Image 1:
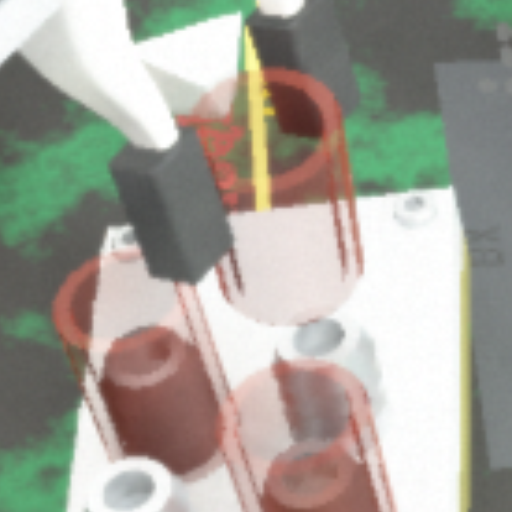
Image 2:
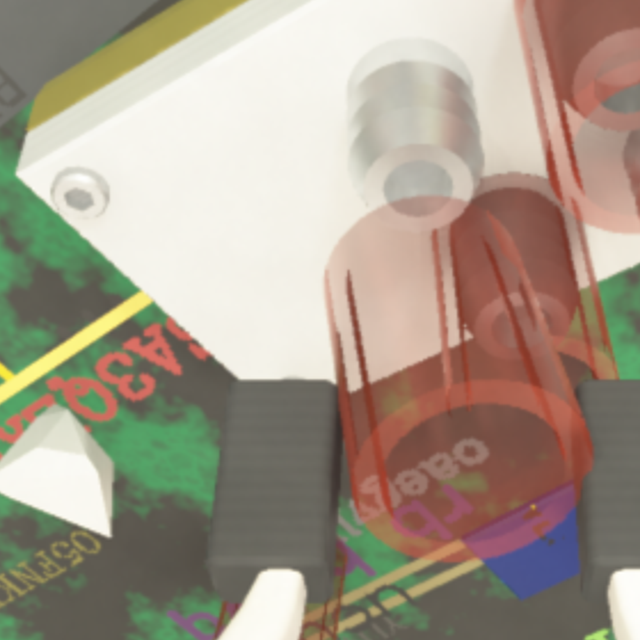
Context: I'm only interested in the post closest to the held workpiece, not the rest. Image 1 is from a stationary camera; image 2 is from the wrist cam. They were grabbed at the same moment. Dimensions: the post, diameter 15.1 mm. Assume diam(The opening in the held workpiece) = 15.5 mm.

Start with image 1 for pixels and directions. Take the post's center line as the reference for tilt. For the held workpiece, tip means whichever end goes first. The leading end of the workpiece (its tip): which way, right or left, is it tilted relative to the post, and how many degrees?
Left, 2.8°
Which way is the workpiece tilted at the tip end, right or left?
Left
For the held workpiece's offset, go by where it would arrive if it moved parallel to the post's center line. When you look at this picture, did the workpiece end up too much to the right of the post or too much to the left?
left
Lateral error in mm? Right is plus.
-1 mm
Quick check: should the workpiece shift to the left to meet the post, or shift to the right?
It should shift to the right.
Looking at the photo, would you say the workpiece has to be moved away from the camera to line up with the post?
No
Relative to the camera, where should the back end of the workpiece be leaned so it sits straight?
Away from the camera
